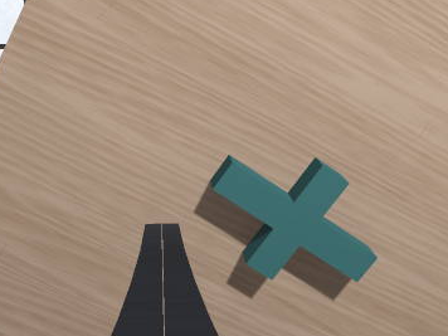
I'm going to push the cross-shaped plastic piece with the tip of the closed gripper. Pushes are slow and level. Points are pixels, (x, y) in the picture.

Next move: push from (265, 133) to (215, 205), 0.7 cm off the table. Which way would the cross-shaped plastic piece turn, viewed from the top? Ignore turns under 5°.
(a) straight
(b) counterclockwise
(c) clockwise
b

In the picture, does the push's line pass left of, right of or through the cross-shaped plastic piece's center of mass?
Left of it

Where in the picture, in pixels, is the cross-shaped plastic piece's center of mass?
(293, 218)

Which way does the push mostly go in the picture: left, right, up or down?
down
